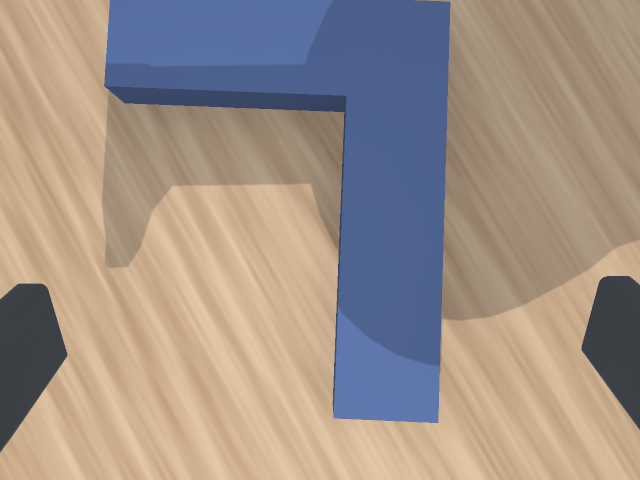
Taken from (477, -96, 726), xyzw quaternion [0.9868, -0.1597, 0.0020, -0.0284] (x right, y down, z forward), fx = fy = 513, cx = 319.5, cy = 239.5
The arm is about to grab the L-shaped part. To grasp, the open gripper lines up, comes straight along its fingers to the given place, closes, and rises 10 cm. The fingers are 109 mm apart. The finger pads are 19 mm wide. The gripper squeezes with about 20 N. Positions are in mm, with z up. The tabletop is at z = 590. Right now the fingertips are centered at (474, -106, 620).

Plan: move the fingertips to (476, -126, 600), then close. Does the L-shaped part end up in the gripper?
Yes
